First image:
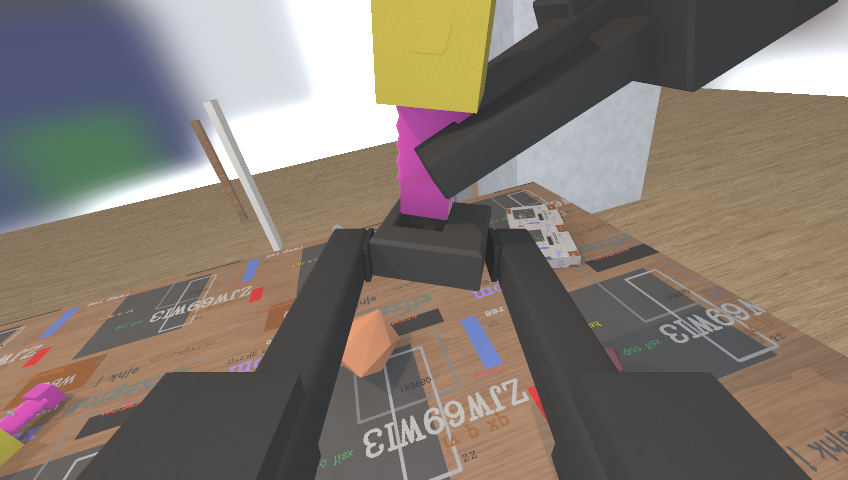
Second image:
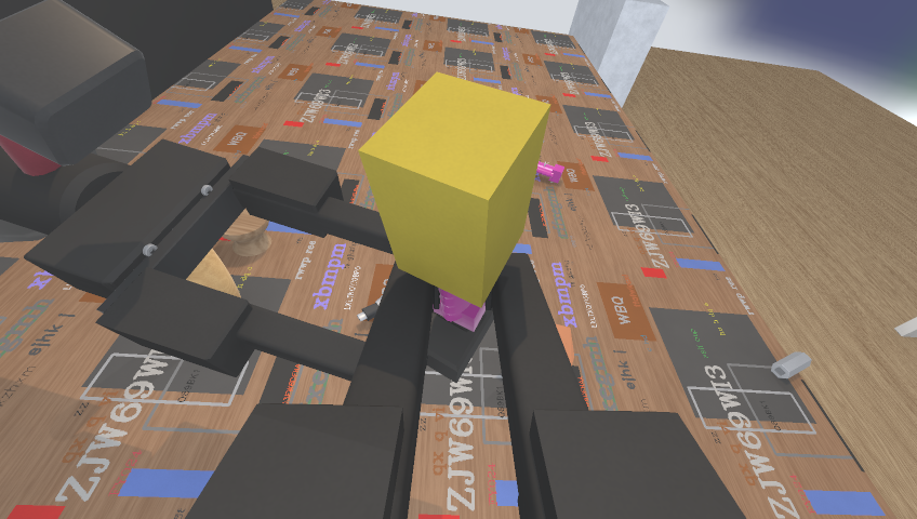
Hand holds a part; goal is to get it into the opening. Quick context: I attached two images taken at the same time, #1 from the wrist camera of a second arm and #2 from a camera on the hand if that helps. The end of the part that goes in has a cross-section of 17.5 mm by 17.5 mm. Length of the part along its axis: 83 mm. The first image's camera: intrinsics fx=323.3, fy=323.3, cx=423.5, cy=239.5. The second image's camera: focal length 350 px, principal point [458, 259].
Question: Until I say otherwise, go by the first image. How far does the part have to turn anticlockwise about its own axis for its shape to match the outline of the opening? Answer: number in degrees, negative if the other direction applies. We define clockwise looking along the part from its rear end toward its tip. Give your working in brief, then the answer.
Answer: Across its tip, its midline runs from [407, 202] to [450, 208]
Matched to the opening, that would run from [408, 202] to [449, 209]
So it's rolled about 2° anticlockwise
So: -2
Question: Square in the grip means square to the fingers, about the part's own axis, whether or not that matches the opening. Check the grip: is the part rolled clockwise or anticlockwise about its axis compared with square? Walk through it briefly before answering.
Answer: Across its tip, its midline runs from [407, 202] to [450, 208]
Square in the fingers, that would run from [407, 208] to [449, 203]
So it's rolled about 28° clockwise
So: Clockwise
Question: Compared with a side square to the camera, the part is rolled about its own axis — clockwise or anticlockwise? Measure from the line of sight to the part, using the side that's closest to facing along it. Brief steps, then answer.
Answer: Across its tip, its midline runs from [407, 202] to [450, 208]
Square to the camera, that would run from [407, 204] to [450, 206]
So it's rolled about 10° clockwise
So: Clockwise
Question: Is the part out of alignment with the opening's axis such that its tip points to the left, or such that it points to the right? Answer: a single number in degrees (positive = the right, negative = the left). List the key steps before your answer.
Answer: Tip at [428, 205]
50 mm back along its center line: [436, 59]
If it were straight, that would be at [425, 58]
The difference has a component of 11.0 px to the right
At about 3.35 px/mm, that's 11.0 / 3.35 = 3.3 mm
Its rear end leans asin(3.3 / 50) = 4° that way, so its tip points to the left
So: -4
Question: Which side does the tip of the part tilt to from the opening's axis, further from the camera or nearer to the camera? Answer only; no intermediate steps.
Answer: Further
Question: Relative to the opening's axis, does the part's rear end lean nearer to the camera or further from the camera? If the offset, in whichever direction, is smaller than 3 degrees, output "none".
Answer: none
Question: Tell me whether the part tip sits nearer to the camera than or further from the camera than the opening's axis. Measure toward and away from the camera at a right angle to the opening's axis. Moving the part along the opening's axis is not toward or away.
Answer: Further
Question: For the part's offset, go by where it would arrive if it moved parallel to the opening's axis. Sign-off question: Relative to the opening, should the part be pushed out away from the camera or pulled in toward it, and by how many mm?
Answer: In toward the camera, 3.0 mm
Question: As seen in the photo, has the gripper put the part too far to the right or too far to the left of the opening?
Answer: It has put it too far to the right.
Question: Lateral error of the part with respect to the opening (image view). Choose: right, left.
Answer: Right
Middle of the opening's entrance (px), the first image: [424, 215]
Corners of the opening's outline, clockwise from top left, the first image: [408, 202], [451, 206], [442, 230], [394, 224]
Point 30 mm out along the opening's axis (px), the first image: [421, 136]
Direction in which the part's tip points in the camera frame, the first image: [-0.04, 0.81, 0.59]
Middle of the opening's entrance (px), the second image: [458, 301]
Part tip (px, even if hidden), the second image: [464, 304]
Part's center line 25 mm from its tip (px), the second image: [463, 272]
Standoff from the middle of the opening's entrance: 2.4 mm
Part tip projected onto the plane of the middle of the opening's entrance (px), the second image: [464, 307]
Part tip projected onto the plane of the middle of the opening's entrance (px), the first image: [428, 211]
